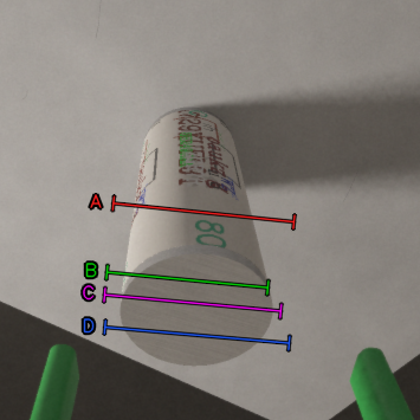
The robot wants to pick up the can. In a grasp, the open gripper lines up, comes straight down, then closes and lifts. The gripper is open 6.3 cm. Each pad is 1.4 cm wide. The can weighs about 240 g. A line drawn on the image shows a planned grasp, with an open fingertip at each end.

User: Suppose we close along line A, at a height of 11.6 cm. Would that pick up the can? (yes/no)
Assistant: no
